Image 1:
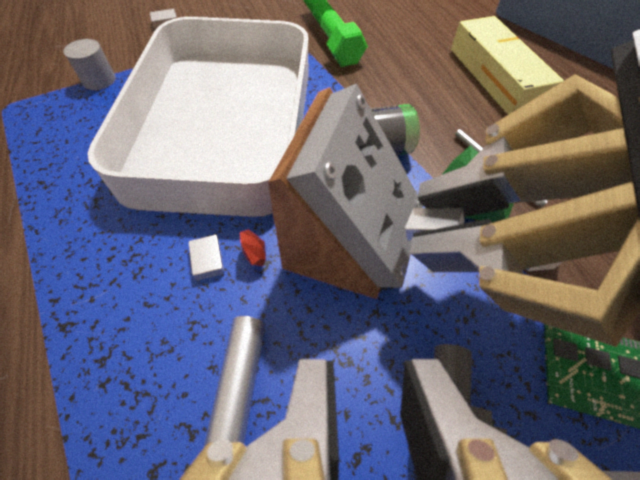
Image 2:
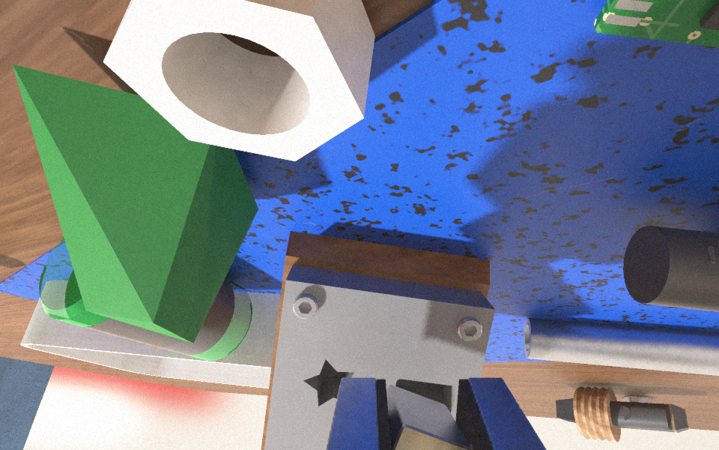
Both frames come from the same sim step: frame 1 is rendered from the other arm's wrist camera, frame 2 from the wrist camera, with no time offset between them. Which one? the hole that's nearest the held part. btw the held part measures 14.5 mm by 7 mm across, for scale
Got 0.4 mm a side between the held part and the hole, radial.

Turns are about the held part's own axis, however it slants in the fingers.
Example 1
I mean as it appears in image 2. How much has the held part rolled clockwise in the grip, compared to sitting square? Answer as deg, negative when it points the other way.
21.7
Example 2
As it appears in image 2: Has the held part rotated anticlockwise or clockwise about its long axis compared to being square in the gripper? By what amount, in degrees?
clockwise, 21.7°
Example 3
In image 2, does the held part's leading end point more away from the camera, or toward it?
away
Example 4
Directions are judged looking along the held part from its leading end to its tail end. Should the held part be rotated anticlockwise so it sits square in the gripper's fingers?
no
